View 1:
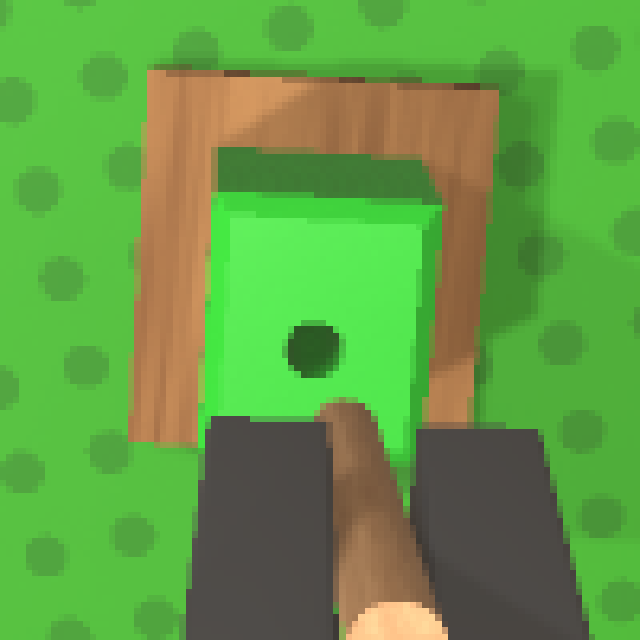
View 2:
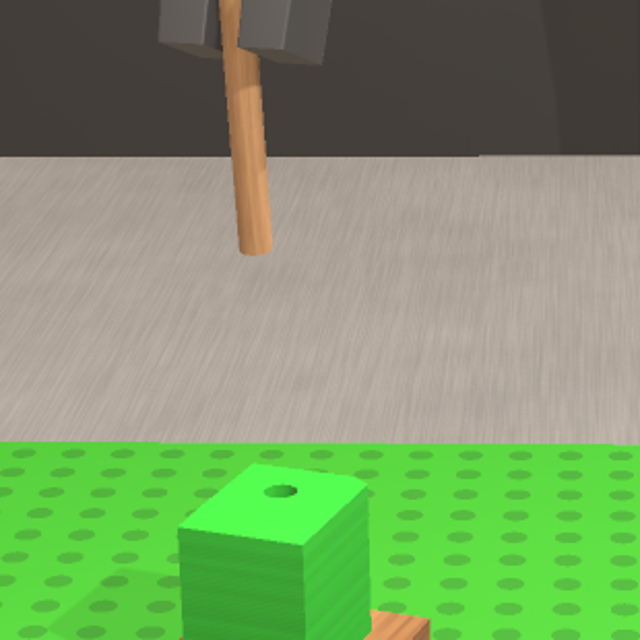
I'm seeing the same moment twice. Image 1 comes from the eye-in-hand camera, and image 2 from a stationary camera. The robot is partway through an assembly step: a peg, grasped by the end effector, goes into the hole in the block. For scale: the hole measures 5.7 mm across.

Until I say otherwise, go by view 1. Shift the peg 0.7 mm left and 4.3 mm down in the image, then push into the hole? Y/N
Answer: No. Tilt the peg's back end 6° down in the image, pivoting on its tip. Then make that move, and push it straight in.
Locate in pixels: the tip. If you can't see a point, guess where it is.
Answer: (344, 431)
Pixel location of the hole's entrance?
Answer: (314, 350)
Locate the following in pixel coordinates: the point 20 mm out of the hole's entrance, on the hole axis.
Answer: (322, 406)
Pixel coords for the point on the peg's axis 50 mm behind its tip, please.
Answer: (383, 595)
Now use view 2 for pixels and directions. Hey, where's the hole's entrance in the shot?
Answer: (280, 491)
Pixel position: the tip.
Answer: (256, 249)
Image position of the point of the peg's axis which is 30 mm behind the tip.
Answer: (241, 66)
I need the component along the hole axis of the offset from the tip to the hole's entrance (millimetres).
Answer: 42.6 mm
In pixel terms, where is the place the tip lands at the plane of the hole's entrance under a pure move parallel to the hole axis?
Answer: (266, 500)
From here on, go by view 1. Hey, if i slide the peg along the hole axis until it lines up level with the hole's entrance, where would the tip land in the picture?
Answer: (323, 306)
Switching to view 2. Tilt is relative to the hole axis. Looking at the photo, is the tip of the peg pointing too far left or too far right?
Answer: It's pointing too far right.
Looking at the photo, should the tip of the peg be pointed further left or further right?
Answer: It should be pointed further left.
